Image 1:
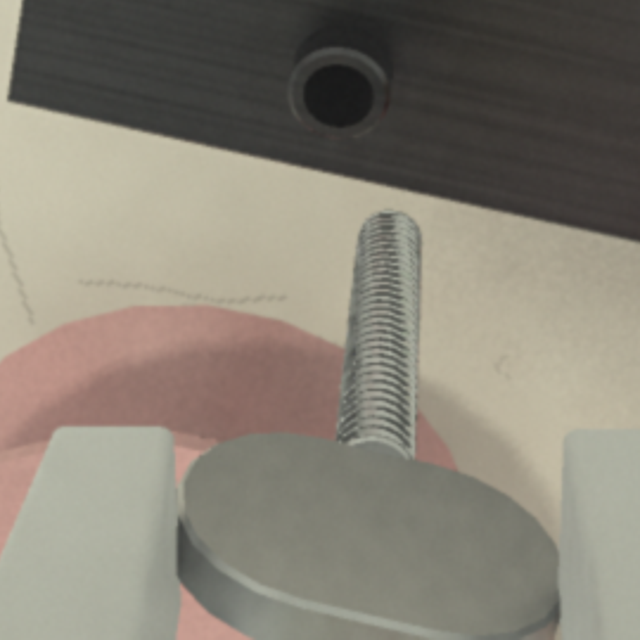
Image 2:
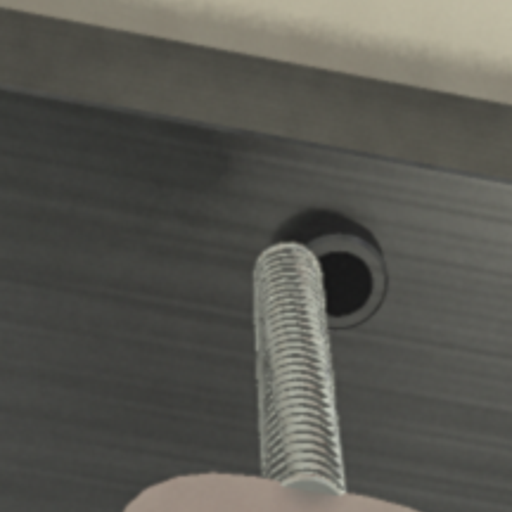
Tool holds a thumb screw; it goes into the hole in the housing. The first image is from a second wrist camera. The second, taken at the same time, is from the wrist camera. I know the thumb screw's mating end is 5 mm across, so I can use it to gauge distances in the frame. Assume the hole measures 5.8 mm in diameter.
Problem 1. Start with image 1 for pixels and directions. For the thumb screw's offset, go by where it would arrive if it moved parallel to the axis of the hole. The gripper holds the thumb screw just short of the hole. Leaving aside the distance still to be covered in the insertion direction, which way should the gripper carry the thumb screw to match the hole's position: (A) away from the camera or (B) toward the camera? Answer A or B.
B
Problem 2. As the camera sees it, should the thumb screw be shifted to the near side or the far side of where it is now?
the near side
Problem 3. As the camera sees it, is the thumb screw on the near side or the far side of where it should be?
the far side
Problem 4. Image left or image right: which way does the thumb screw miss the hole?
Image right
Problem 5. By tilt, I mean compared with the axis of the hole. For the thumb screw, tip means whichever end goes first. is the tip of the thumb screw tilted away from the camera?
yes
